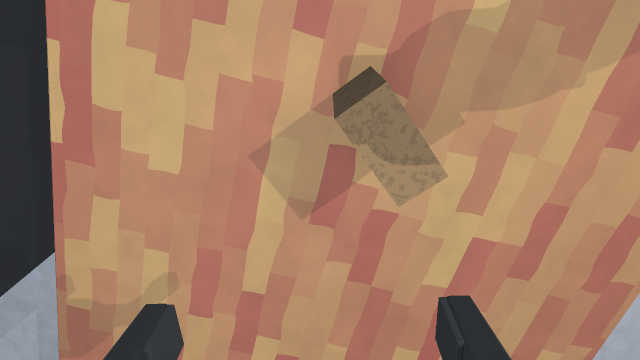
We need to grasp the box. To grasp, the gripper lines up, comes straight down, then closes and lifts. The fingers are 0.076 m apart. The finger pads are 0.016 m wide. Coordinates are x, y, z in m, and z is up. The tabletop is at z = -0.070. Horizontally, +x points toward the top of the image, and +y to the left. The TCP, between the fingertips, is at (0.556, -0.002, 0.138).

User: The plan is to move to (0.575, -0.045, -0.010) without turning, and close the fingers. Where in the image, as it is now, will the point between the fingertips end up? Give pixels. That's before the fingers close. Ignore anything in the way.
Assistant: (385, 129)

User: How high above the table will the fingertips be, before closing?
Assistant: 0.060 m

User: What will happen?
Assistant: It's held firmly, and lifts cleanly.
